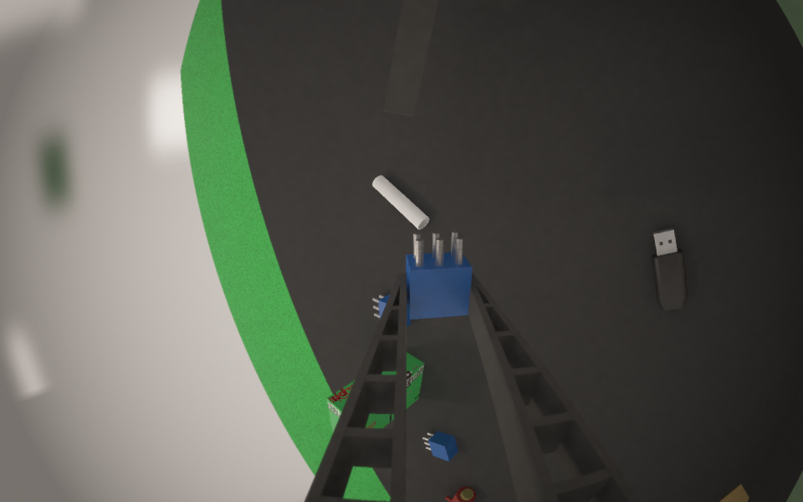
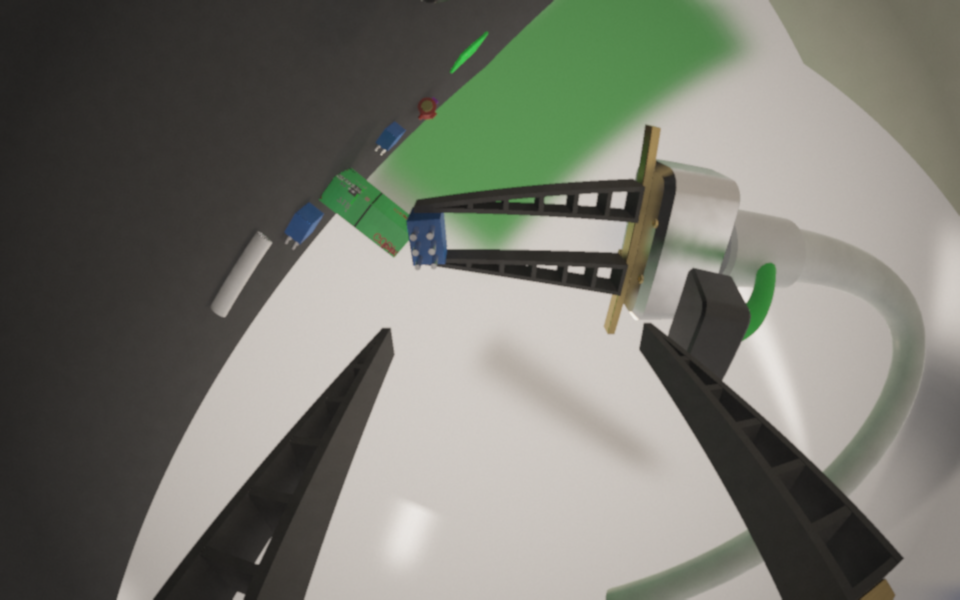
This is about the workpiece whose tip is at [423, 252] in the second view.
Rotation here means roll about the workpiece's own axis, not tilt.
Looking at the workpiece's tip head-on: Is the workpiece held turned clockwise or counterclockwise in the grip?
Counterclockwise
